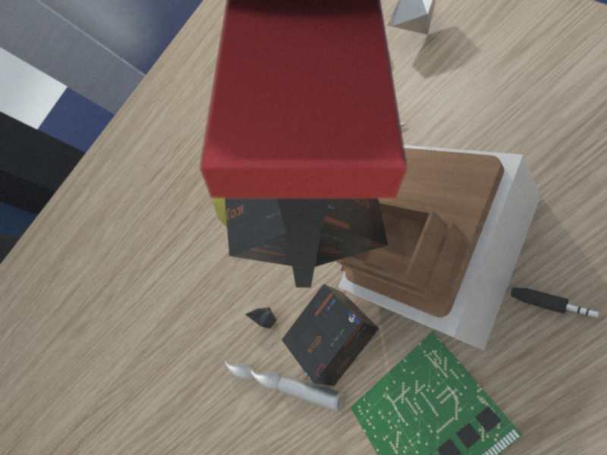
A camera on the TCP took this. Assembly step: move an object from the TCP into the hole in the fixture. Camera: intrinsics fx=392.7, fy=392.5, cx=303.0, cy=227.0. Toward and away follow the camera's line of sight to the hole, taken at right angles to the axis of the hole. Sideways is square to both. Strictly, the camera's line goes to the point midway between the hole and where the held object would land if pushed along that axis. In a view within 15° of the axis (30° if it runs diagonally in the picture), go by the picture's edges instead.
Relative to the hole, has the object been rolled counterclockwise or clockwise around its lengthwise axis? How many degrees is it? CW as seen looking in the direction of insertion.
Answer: Counterclockwise, 32 degrees

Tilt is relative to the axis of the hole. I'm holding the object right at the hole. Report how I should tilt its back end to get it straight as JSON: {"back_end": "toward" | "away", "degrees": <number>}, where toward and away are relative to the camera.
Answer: {"back_end": "away", "degrees": 8}

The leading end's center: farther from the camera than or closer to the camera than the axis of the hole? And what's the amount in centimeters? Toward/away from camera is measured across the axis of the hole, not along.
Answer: Farther, 0.5 cm

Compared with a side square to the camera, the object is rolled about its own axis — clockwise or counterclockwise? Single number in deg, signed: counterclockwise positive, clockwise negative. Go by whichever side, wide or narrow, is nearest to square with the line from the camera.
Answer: +32

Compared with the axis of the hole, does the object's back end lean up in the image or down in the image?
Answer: Down

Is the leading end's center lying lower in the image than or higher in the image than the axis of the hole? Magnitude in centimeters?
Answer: Lower, 0.8 cm

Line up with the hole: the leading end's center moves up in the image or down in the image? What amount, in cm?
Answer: Up, 0.8 cm
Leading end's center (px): [341, 232]
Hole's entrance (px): [373, 232]
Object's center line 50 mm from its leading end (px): [269, 208]
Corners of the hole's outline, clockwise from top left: [347, 196], [429, 213], [404, 275], [325, 247]
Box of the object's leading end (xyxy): [302, 192, 388, 269]
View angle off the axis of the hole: 36 degrees
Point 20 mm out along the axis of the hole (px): [351, 216]
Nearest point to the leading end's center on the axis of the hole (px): [359, 222]
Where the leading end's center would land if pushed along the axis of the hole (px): [356, 241]
